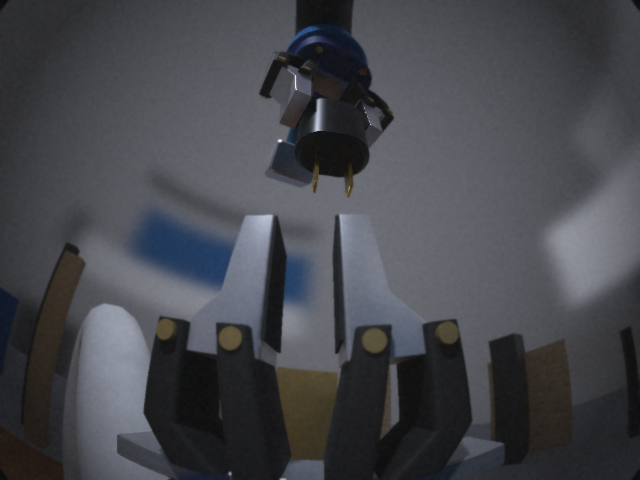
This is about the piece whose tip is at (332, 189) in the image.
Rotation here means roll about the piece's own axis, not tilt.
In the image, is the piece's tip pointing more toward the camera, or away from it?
toward

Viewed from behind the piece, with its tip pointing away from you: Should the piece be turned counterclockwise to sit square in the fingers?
yes
